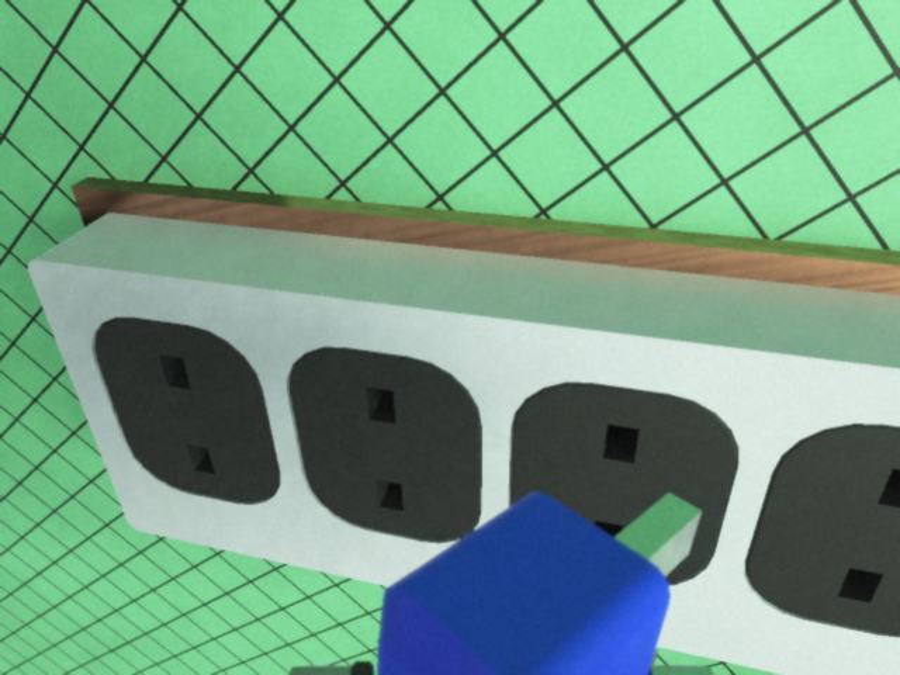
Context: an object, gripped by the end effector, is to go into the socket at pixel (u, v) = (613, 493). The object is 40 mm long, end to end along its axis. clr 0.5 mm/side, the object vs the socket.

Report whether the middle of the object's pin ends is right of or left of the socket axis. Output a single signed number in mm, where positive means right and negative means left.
7.4
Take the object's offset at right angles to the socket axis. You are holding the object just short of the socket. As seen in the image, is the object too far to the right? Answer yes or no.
Yes
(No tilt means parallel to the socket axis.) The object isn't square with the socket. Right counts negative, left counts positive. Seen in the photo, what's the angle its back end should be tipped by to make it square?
-29°
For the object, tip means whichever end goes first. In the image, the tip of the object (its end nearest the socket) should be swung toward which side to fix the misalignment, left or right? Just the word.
left
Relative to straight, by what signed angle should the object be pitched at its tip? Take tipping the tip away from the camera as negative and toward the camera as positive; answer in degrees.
+12°
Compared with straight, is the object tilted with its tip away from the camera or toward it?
It's tilted with its tip away from the camera.
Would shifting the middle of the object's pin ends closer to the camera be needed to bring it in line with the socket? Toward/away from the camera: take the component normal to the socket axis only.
no
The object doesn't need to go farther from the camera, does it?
Yes, it does.
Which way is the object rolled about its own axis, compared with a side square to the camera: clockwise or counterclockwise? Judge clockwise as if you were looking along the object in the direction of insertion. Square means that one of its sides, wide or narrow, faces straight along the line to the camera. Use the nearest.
counterclockwise
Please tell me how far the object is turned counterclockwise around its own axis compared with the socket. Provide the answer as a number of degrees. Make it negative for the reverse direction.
-2
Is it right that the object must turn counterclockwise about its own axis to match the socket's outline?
yes
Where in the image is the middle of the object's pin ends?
[660, 591]
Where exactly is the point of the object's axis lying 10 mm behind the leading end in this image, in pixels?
[613, 637]
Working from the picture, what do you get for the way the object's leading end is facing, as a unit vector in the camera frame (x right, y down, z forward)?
[0.70, -0.28, 0.65]
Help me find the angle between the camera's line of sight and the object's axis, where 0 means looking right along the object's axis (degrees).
46
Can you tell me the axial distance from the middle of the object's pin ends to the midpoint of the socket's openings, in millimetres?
31.1
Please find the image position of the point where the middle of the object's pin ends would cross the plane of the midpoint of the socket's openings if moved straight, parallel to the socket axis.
[667, 425]
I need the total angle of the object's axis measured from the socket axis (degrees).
31
